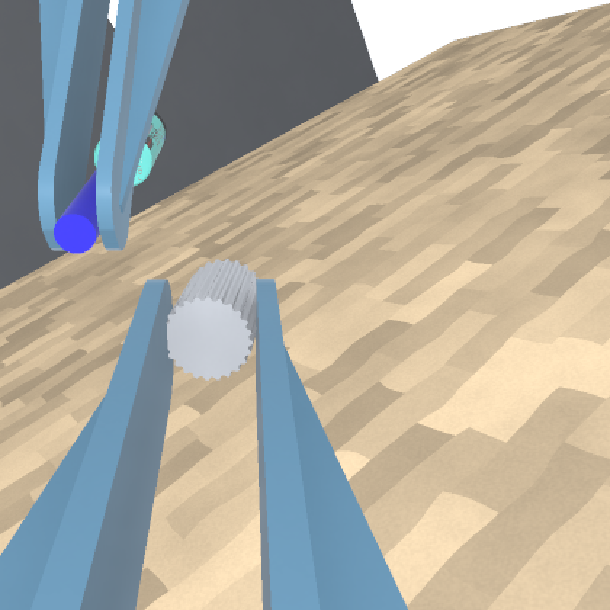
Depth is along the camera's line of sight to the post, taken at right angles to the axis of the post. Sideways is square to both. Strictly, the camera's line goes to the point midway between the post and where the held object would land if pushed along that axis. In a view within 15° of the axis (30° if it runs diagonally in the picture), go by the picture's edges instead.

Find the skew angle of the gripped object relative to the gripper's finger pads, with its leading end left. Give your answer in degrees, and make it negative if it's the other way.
-7.3
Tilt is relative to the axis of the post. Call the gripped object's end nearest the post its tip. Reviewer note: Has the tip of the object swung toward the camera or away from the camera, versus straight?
The tip has swung 1.6° away from the camera.
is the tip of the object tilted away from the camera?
yes
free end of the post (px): [74, 234]
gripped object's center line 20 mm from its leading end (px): [208, 336]
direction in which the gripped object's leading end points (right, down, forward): [0.07, -0.33, 0.94]
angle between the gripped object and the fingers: 8.4 deg
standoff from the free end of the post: 10.3 mm
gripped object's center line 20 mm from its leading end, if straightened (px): [223, 344]
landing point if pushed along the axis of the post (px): [227, 275]
